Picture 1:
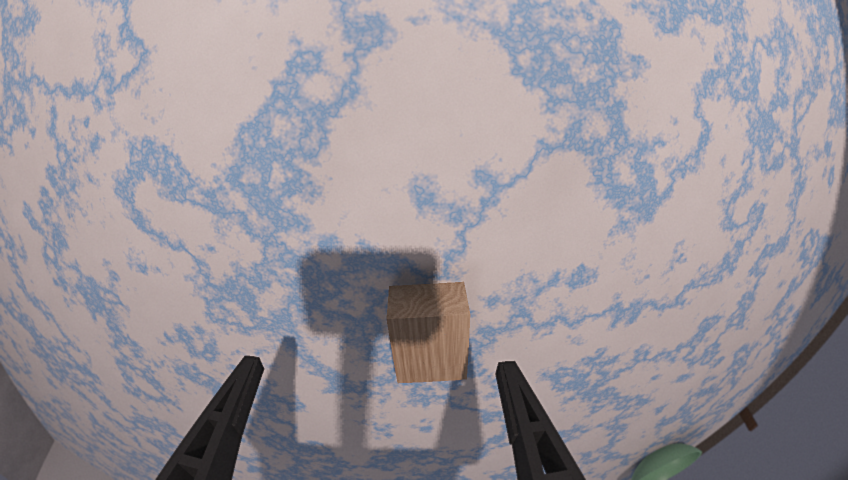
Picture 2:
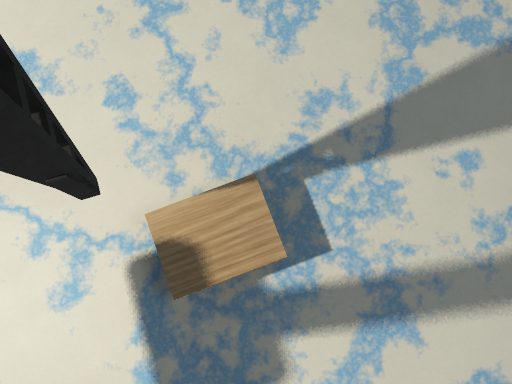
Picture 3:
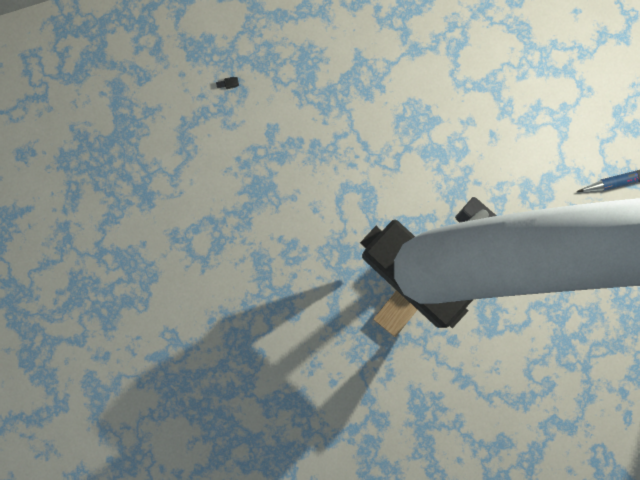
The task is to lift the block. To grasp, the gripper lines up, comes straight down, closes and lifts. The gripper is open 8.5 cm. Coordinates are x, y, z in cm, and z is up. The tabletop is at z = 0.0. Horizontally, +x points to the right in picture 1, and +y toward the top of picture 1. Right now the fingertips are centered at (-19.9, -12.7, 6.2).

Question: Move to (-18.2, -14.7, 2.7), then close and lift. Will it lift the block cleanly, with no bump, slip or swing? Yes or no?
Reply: No

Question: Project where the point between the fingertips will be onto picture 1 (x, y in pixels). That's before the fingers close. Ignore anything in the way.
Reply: (423, 336)

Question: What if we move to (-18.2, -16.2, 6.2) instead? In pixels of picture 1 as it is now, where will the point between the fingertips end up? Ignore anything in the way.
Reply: (425, 419)

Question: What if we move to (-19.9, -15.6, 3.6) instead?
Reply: (385, 364)

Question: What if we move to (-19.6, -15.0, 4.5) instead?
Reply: (390, 372)
